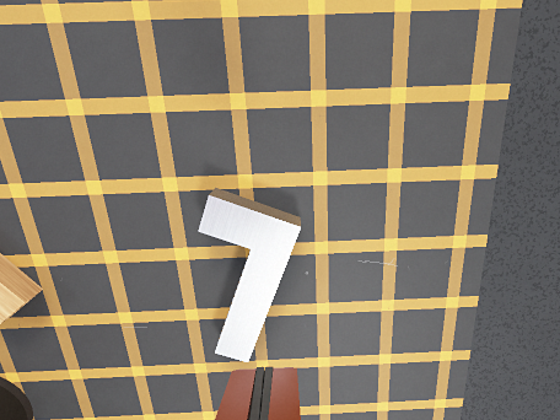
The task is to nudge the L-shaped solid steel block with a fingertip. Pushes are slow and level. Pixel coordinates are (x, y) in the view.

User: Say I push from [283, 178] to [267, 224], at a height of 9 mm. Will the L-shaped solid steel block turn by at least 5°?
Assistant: No
